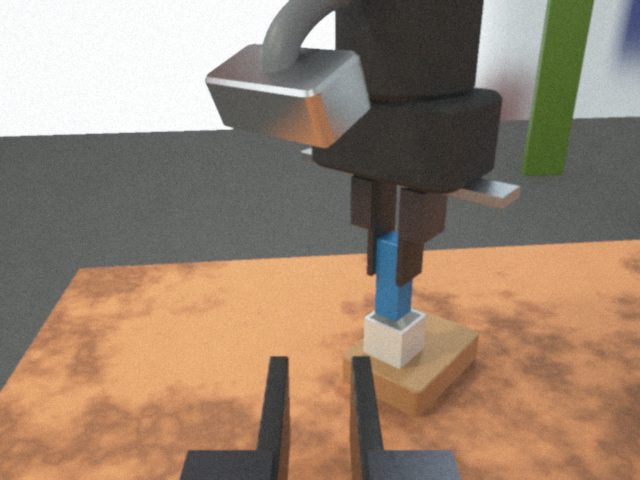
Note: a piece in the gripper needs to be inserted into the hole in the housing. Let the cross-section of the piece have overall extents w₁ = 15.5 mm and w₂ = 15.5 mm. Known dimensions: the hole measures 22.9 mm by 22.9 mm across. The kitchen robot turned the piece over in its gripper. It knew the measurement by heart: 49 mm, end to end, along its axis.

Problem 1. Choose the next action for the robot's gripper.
Shift the piece 3 mm away from the camera. Then push it straight in.
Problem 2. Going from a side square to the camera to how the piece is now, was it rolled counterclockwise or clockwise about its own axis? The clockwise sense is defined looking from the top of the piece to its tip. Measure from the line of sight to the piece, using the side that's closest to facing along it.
clockwise
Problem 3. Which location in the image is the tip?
(392, 312)
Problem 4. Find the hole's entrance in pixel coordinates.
(395, 316)
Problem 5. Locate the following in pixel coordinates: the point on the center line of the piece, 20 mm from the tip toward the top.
(394, 283)
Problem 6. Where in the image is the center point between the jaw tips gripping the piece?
(394, 274)
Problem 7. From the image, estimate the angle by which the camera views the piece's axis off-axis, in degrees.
58 degrees
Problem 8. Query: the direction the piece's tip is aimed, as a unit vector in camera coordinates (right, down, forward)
[0.01, 0.91, 0.42]
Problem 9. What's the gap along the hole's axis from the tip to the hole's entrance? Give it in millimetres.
4 mm
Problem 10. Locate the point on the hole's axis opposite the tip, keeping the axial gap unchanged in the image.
(395, 310)
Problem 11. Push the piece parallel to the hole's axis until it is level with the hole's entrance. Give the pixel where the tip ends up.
(392, 318)
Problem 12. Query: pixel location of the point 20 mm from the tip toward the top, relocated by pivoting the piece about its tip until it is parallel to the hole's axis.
(394, 283)
